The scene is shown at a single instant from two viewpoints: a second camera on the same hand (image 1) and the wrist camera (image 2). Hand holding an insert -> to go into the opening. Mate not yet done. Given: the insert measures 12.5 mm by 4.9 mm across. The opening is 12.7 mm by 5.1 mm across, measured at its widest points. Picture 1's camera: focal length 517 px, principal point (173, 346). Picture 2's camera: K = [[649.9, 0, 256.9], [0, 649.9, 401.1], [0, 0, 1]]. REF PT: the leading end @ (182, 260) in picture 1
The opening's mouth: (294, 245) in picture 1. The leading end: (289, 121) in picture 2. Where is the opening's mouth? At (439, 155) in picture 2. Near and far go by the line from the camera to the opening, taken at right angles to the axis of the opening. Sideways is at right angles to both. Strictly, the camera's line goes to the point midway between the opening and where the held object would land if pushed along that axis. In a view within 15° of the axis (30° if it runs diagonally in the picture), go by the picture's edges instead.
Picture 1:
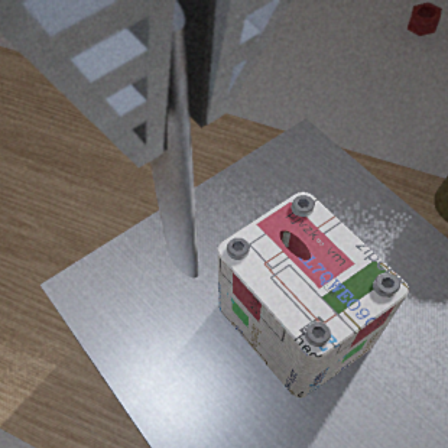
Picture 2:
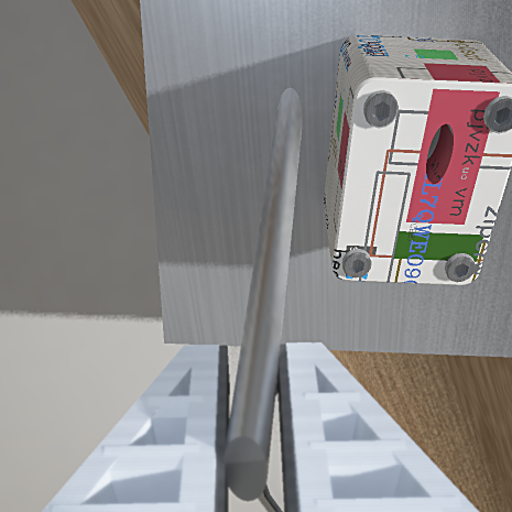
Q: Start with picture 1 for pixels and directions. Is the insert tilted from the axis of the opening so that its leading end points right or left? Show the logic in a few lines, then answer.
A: Leading end at (182, 260)
30 mm back along its center line: (175, 203)
If it were straight, that would be at (171, 184)
The difference has a component of 5.5 px right
At about 4.64 px/mm, that's 5.5 / 4.64 = 1.2 mm
Its back end leans asin(1.2 / 30) = 2° that way, so its leading end points left
Answer: left

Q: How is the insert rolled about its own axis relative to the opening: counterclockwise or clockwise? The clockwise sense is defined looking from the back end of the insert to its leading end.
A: counterclockwise

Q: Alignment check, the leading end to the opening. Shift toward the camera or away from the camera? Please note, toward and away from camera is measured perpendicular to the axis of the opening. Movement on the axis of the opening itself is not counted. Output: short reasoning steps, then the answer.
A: Picture 1: leading end at (182, 260), opening at (294, 245)
Picture 2: leading end at (289, 121), opening at (439, 155)
Let g be the gap along the axis, d the offset away from picture 1's camera, and s the offset to the right in picture 1
s ≈ -31.0 mm
In picture 1 it looks -8.6 mm out along the axis: 0.57 g + 0.81 d + 0.14 s = -8.6
In picture 2 it looks -20.3 mm across the axis (right is positive): 0.97 d + 0.23 s = -20.3
Solving: g = 11.8 mm, d = -13.6 mm
Answer: away

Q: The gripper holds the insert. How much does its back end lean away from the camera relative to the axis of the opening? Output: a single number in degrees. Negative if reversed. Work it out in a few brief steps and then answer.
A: If it were straight, the insert would be seen about 33° from end-on
It's seen about 24° from end-on
Its back end leans 33 - 24 = 9° toward the camera, so its leading end points away from the camera
Answer: -9

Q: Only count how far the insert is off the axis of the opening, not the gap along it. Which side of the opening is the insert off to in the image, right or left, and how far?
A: Left, 31.0 mm

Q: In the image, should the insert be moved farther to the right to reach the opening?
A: Yes
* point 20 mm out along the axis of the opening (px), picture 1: (304, 200)
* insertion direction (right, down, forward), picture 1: [0.10, 0.40, 0.91]
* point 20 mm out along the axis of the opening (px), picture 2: (460, 195)
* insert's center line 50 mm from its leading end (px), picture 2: (267, 297)
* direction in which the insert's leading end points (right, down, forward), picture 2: [0.09, -0.76, 0.64]
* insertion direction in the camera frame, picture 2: [0.02, -0.66, 0.75]
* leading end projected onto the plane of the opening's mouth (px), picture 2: (288, 101)
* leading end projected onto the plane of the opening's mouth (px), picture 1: (186, 282)
